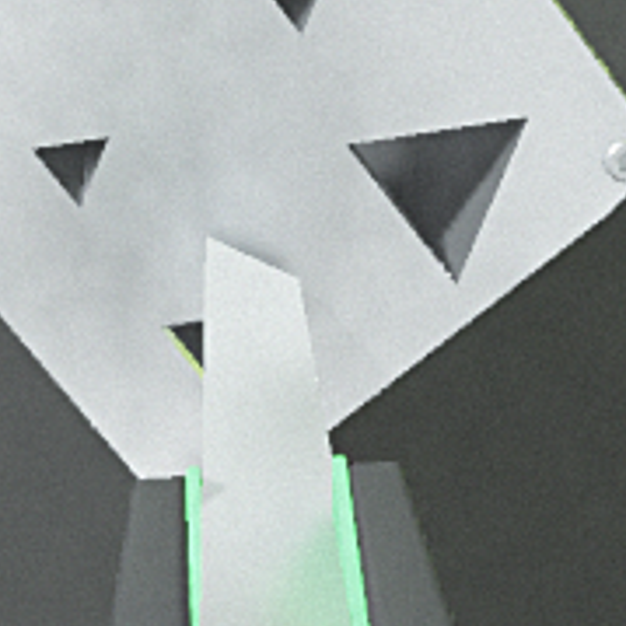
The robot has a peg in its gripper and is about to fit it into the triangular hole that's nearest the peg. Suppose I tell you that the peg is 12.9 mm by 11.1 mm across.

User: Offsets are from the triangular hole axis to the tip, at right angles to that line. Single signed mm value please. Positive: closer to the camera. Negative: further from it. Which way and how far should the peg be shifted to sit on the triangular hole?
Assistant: -9.3
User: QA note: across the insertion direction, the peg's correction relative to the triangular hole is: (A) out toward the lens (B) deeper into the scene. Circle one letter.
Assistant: B
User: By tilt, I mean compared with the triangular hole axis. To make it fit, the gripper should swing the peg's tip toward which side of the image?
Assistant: Left
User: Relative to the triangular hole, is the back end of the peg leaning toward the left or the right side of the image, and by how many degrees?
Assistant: Toward the left side, 4 degrees
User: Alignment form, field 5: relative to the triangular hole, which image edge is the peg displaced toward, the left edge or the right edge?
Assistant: Right edge
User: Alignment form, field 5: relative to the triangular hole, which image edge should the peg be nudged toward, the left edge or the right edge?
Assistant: Left edge
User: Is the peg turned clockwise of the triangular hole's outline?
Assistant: Yes.
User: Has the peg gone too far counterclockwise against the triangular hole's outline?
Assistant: No
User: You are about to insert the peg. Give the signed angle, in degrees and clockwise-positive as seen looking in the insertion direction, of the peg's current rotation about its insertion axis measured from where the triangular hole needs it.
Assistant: +33°
